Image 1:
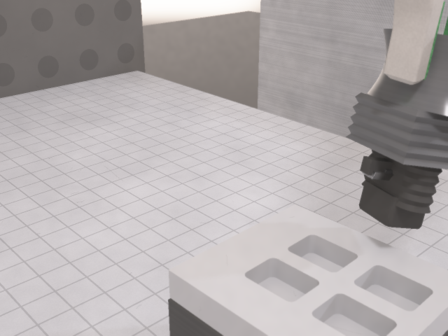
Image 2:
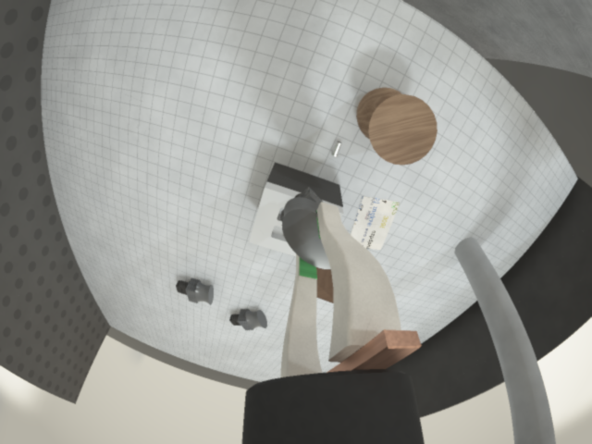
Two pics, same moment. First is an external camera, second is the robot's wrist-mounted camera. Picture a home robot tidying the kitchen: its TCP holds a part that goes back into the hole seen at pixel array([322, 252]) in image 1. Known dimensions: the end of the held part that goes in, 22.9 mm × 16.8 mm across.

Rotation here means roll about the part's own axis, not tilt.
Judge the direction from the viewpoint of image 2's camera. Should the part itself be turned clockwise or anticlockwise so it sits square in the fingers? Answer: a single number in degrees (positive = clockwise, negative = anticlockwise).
-27.8
